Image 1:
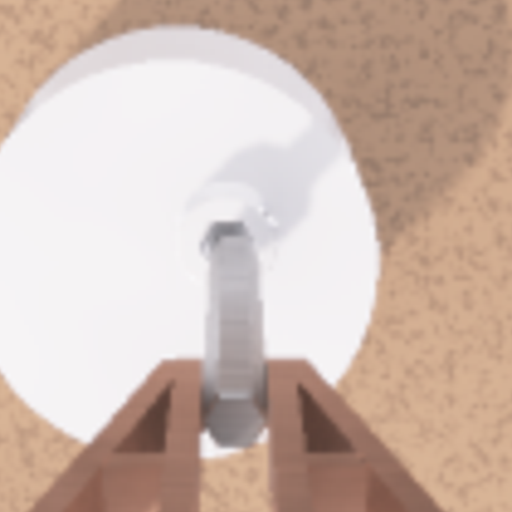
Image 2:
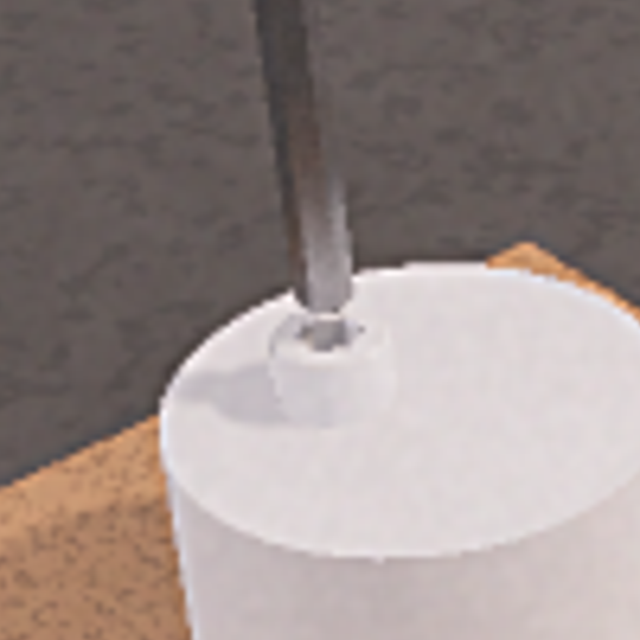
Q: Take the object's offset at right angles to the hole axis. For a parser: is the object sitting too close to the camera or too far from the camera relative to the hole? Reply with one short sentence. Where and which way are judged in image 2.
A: It is too far from the camera.
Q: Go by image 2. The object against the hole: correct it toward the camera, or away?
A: toward the camera
